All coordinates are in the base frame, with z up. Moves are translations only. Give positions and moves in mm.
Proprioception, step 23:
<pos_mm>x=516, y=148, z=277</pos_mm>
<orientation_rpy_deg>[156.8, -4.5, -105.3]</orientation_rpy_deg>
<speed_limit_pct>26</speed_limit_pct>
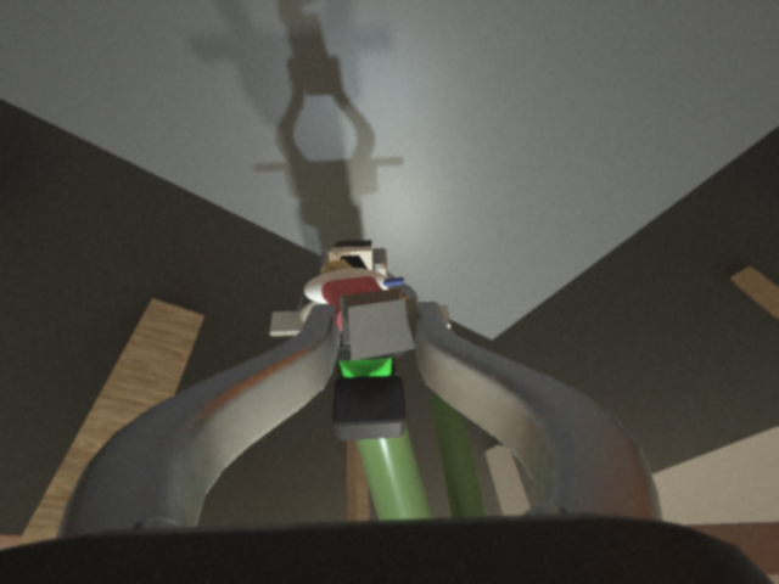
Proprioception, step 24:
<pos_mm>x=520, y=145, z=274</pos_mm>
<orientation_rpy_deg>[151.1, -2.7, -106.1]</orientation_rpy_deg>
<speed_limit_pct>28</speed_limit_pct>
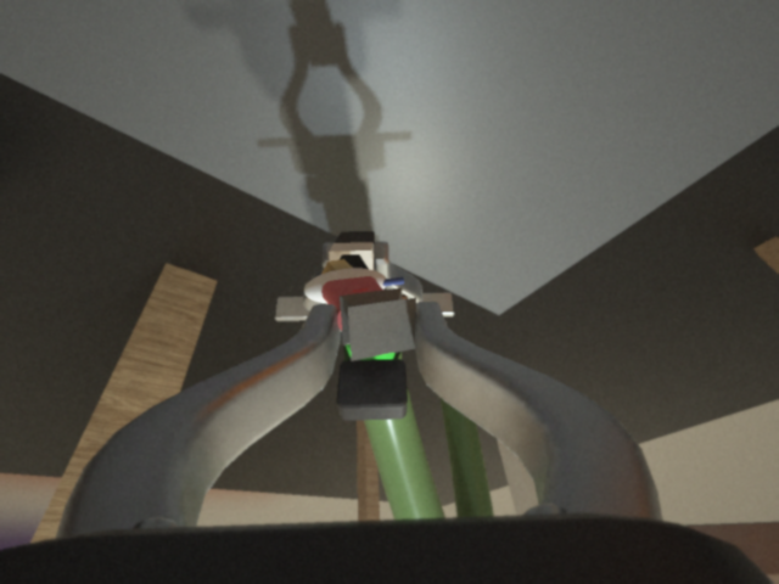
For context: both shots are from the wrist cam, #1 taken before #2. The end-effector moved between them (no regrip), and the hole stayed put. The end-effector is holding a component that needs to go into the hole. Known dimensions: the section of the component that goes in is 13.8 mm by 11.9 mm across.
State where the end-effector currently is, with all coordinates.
x=520, y=145, z=274
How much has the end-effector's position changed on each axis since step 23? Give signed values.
x=4, y=-3, z=-3
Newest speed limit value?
28%
